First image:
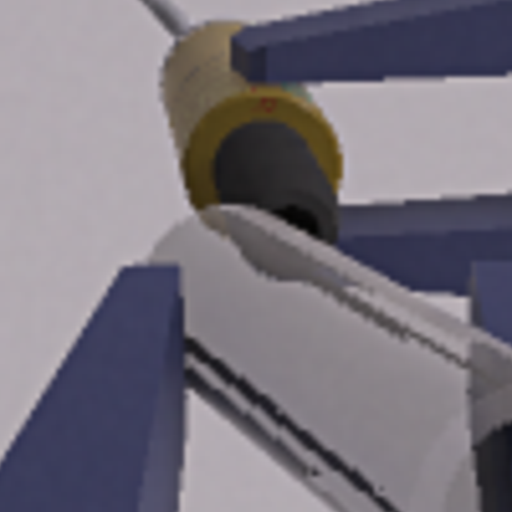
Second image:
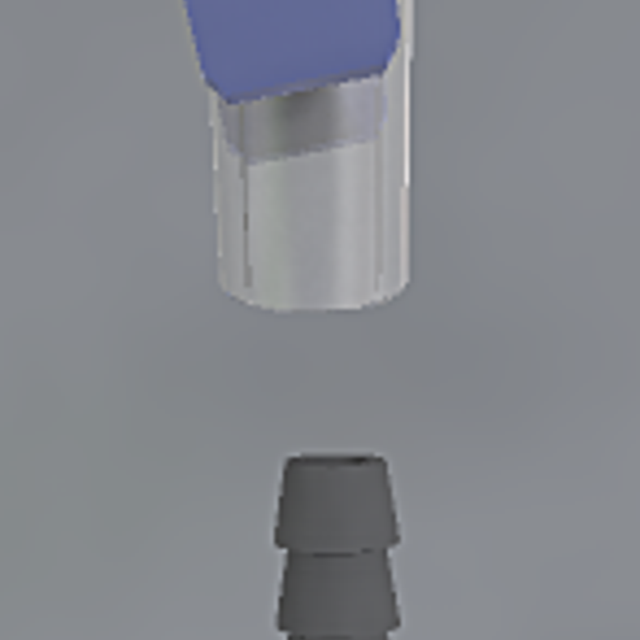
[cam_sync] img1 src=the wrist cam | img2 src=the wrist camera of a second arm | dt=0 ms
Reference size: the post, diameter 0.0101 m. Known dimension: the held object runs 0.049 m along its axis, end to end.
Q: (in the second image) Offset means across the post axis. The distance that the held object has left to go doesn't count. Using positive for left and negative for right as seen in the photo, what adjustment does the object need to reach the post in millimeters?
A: -1 mm
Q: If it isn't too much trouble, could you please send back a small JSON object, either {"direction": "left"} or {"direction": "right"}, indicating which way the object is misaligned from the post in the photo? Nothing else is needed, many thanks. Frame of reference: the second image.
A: {"direction": "left"}
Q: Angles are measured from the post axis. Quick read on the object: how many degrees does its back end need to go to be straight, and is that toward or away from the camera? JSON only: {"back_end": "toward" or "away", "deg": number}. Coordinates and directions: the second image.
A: {"back_end": "away", "deg": 16}
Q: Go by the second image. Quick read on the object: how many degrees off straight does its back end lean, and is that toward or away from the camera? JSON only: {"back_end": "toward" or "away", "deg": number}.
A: {"back_end": "toward", "deg": 16}
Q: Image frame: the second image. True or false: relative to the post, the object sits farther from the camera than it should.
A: True
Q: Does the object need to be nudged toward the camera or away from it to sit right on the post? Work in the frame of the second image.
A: Toward it
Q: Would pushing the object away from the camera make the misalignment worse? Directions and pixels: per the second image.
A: Yes
